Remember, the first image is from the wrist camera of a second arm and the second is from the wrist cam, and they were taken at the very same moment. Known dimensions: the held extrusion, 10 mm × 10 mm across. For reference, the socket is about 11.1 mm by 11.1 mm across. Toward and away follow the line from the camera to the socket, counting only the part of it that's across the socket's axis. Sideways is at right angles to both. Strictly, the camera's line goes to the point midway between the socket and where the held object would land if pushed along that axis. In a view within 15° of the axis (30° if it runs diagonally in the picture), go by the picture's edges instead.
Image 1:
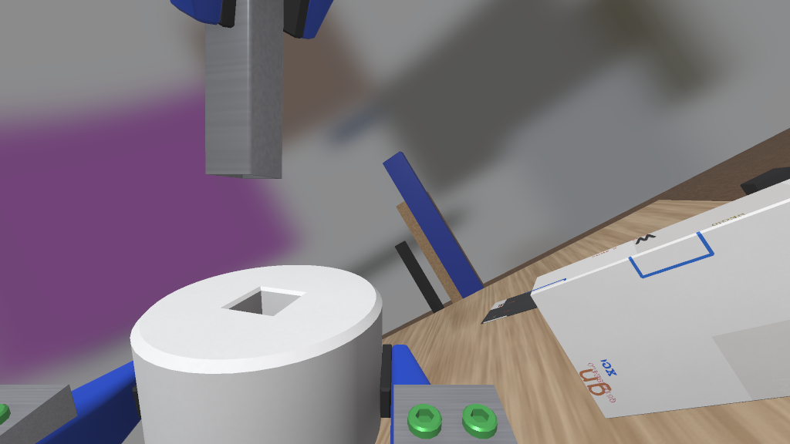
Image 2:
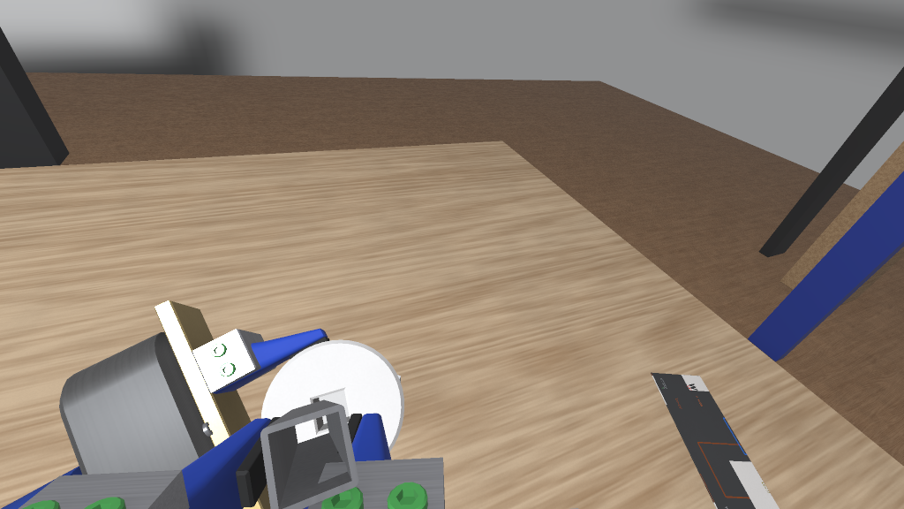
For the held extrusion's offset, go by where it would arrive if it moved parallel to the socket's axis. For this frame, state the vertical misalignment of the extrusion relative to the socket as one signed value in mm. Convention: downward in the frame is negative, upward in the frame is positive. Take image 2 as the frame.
-1 mm
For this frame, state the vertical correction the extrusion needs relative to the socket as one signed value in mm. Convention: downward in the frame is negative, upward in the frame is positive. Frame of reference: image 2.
+1 mm
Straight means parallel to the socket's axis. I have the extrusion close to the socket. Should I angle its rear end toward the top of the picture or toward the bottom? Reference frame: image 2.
Bottom
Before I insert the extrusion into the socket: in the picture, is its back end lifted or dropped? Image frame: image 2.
Lifted
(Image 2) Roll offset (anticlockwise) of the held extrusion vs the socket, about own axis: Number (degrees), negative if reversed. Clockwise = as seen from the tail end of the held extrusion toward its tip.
0
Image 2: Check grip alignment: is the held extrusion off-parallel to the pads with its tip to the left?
Yes
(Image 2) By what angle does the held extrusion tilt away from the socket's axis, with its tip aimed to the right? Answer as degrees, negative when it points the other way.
-7
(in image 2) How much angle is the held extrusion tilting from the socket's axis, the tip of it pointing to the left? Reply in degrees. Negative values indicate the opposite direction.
7
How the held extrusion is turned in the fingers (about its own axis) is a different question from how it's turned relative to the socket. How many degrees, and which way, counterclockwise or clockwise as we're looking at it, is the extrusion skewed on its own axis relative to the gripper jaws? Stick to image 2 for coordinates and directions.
15 degrees counterclockwise
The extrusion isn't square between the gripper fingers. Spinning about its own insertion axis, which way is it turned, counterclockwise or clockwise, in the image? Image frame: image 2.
counterclockwise
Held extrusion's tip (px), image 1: [245, 176]
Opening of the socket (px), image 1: [266, 299]
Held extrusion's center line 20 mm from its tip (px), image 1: [246, 71]
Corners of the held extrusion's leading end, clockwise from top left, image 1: [203, 174], [250, 174], [283, 178], [242, 178]
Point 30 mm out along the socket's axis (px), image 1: [258, 160]
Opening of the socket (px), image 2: [331, 410]
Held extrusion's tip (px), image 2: [311, 422]
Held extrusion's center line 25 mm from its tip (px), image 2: [310, 429]
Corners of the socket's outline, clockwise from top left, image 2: [312, 399], [344, 389], [350, 421], [318, 431]
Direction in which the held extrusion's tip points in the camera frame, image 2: [-0.33, 0.34, 0.88]
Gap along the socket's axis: 27 mm
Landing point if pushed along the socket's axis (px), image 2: [320, 412]
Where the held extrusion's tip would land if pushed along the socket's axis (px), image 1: [254, 306]
